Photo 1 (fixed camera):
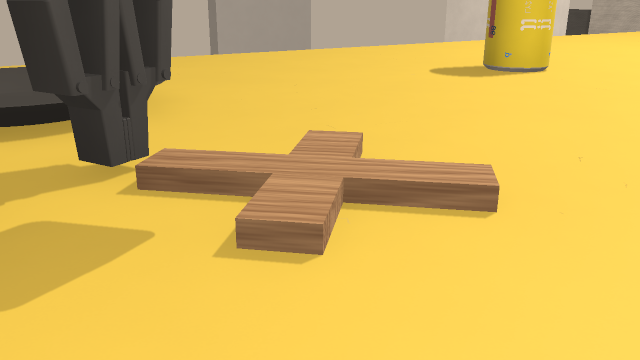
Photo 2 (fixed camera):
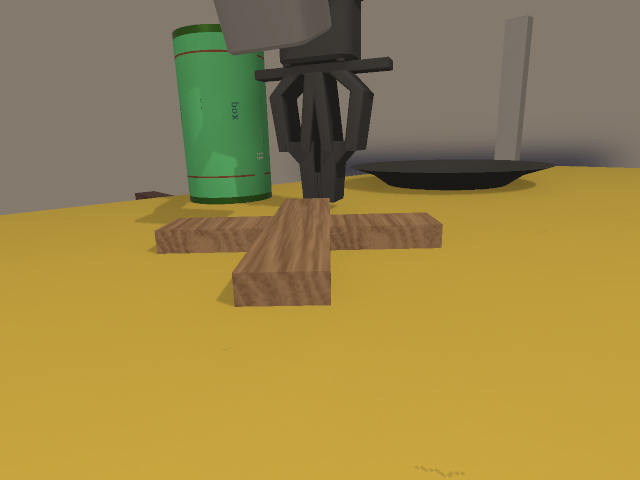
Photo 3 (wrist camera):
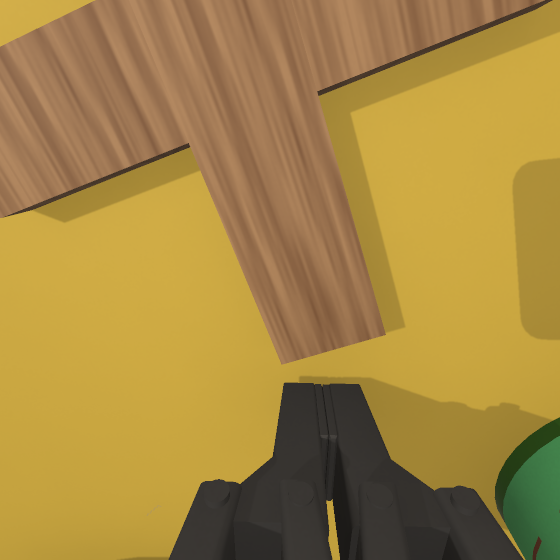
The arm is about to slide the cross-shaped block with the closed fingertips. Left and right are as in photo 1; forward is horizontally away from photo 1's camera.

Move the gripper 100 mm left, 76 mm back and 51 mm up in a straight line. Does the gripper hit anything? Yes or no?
Yes
